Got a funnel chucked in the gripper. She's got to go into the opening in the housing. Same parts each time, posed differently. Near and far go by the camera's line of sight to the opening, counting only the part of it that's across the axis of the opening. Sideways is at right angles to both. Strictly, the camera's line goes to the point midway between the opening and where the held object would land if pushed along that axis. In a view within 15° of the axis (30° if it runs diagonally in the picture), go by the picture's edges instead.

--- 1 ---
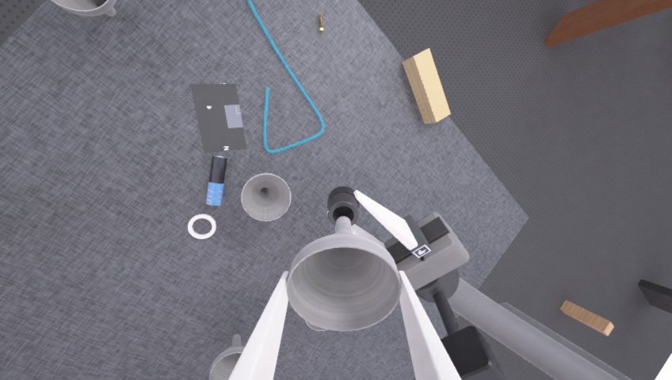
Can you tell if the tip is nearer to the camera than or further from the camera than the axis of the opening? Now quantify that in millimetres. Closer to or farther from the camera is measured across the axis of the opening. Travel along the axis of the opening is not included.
0 mm
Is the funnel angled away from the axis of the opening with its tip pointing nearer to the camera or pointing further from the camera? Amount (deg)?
0 degrees
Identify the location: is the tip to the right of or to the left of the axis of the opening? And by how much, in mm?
0 mm
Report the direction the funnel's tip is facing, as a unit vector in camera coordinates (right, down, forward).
[0.00, -0.43, 0.90]
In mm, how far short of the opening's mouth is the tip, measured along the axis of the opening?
11 mm

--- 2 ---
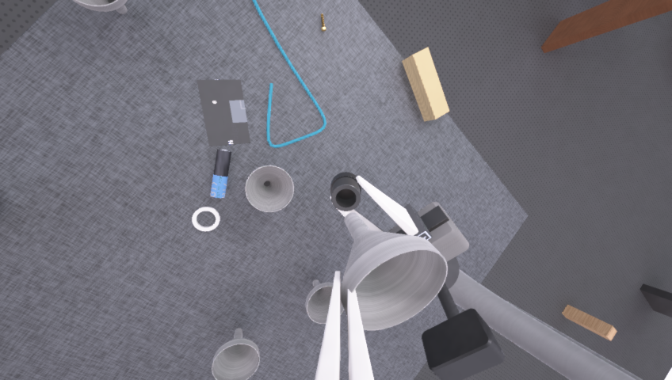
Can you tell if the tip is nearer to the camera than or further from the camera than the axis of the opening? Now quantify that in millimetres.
further, 4 mm
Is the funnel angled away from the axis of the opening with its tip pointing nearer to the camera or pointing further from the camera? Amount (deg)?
nearer, 9 degrees
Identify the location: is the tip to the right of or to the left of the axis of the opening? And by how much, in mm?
right, 3 mm
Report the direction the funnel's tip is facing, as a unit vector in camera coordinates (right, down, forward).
[-0.34, -0.49, 0.80]
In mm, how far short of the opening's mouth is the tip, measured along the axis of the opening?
26 mm

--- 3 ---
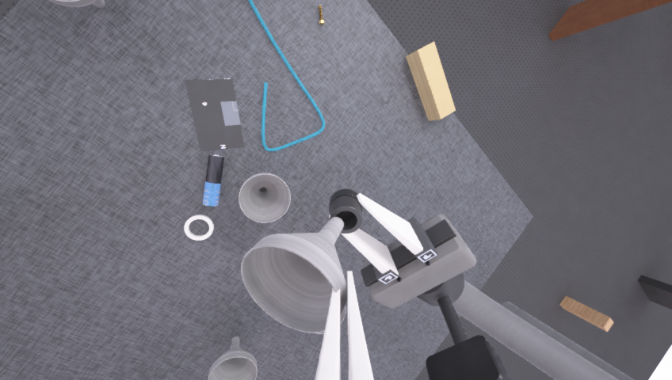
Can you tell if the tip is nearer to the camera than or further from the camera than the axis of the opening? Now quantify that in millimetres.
0 mm
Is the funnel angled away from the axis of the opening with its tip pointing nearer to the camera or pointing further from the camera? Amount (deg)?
nearer, 1 degree
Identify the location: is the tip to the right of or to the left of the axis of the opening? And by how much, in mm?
left, 7 mm
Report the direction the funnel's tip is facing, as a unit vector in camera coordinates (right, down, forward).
[0.36, -0.43, 0.83]
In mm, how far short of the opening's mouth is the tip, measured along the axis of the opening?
3 mm

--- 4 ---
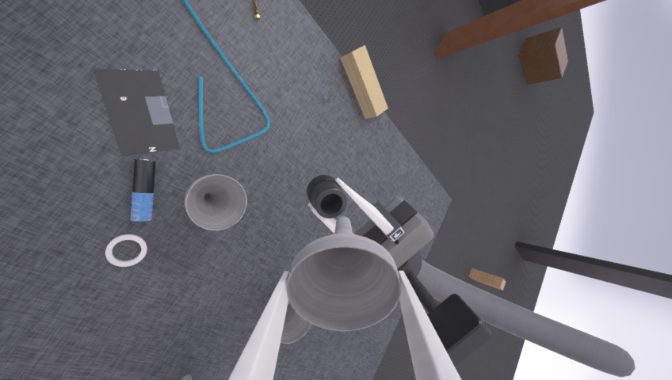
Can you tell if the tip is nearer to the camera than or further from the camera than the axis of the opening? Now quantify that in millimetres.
further, 16 mm
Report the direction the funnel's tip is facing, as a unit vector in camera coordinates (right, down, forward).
[0.00, -0.43, 0.90]
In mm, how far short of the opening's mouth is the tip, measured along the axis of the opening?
5 mm
